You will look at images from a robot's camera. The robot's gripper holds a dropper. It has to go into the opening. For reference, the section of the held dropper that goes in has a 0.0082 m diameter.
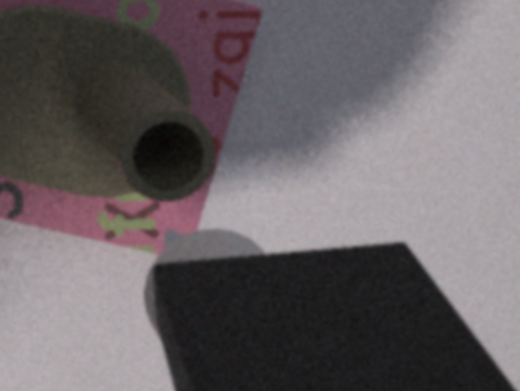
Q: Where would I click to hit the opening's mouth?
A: [168, 156]
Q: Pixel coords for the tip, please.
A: [170, 235]
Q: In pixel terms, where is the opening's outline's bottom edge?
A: [167, 190]
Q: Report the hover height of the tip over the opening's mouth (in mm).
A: 8.0
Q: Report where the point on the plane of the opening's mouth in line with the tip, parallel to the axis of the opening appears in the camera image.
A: [152, 212]
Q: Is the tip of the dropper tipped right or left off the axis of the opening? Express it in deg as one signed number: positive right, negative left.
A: 1.2
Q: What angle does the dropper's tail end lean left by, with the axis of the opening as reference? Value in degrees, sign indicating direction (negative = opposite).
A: 1.2
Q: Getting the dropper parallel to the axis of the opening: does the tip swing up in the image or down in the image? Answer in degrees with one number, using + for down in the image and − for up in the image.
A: 0.1
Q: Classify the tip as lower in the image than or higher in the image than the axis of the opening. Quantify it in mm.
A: 7.3 mm lower
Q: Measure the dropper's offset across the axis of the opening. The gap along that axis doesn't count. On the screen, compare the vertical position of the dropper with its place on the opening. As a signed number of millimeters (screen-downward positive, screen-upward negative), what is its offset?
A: +7.3 mm
